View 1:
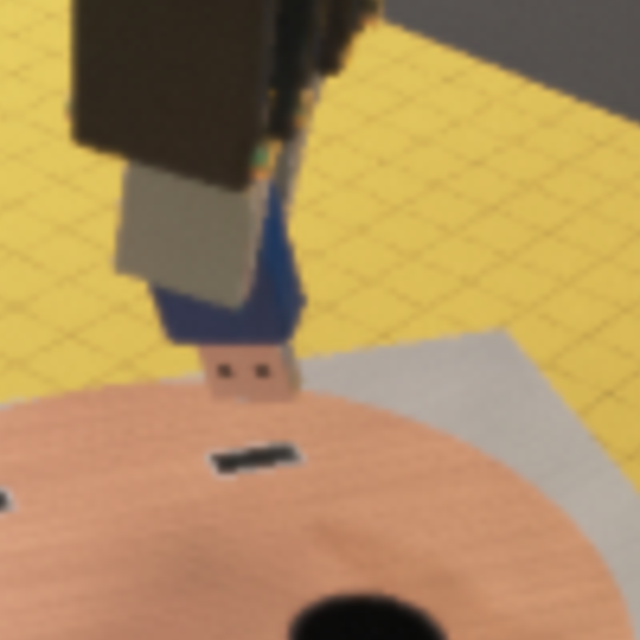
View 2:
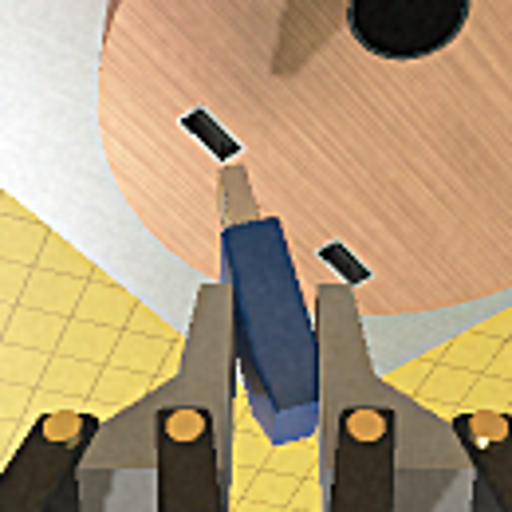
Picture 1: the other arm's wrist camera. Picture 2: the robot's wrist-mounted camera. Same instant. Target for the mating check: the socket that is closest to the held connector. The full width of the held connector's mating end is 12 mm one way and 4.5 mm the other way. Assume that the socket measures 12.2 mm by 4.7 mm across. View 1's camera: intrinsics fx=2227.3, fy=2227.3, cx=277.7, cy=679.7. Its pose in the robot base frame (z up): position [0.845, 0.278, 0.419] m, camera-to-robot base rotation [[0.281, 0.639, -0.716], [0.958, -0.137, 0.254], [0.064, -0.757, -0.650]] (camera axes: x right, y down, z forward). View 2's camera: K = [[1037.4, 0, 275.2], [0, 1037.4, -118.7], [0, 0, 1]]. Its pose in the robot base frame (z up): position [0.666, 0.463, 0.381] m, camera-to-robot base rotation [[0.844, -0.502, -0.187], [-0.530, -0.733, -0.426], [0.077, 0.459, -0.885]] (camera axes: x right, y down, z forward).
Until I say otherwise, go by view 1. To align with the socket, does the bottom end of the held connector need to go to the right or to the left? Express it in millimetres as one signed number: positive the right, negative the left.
0.3

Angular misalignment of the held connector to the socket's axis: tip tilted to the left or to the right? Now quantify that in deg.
16° right
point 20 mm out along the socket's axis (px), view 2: (214, 219)

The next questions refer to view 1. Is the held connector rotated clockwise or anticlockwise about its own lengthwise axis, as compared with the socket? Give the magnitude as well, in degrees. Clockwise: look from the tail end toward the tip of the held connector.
36° clockwise

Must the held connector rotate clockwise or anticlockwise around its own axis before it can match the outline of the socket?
anticlockwise
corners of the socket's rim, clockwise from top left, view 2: (179, 120), (200, 107), (243, 148), (222, 161)
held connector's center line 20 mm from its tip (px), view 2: (261, 297)
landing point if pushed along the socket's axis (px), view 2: (227, 132)
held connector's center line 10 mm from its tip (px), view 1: (240, 335)

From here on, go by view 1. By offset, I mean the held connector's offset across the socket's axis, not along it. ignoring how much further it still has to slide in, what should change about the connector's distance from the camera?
make it farther

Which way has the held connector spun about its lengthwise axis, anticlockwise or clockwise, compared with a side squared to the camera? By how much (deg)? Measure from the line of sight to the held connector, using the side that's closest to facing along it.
Hard to tell from this view: somewhere between 48° clockwise and 18° clockwise. I'd look again from closer, or from another side.
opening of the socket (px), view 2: (211, 134)
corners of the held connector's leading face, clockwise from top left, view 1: (221, 380), (303, 381), (295, 403), (212, 402)
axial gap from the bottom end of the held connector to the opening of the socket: 13.0 mm
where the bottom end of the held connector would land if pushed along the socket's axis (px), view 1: (252, 470)
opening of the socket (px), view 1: (255, 458)
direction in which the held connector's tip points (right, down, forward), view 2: [-0.27, -0.64, 0.72]
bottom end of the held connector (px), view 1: (257, 391)
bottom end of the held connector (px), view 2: (230, 184)

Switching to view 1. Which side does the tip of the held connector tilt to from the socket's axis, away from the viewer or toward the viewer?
away

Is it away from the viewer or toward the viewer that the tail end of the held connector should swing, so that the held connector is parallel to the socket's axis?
away
